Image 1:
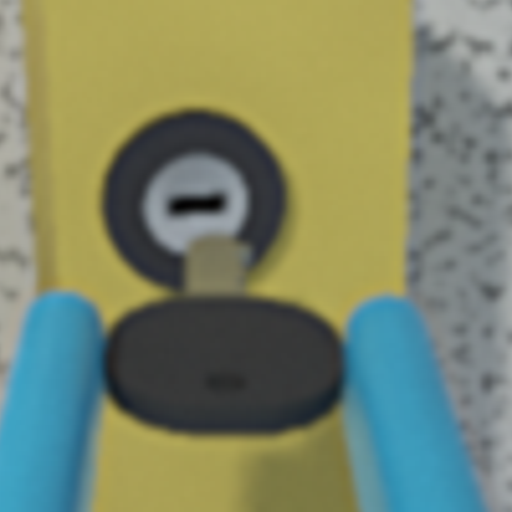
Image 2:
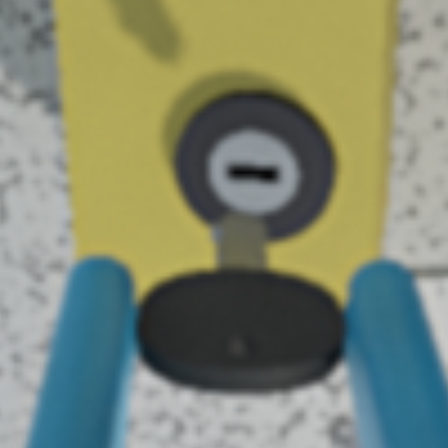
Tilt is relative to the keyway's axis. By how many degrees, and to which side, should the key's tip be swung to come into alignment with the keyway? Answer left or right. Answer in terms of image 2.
9 degrees, right
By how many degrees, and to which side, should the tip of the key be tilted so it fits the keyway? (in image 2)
9° to the right
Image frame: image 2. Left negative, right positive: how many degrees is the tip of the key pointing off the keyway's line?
-9°
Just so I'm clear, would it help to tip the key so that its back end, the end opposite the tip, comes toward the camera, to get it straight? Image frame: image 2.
No
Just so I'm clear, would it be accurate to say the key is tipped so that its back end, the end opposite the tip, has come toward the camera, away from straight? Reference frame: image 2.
Yes
